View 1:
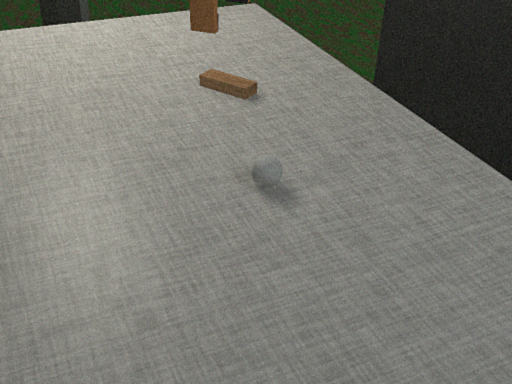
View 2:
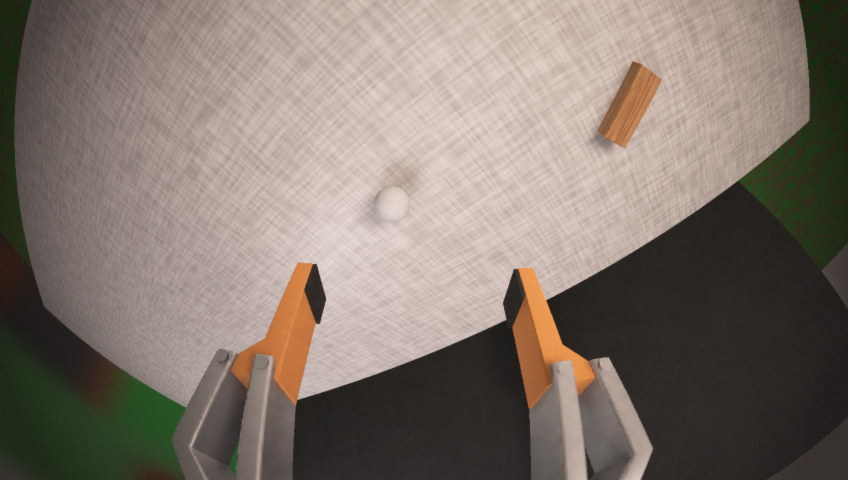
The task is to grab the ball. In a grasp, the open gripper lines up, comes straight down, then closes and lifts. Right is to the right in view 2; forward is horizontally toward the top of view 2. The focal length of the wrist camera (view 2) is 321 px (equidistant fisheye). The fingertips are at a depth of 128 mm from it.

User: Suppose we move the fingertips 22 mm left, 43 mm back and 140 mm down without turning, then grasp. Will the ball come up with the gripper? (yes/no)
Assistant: yes

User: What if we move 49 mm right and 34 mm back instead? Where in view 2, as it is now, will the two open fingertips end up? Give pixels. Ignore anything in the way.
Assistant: [438, 331] and [582, 326]

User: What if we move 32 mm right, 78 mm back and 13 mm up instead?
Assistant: [406, 391] and [537, 387]

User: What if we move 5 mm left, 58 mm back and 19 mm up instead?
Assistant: [332, 382] and [481, 386]

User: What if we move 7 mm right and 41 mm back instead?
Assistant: [353, 337] and [504, 339]
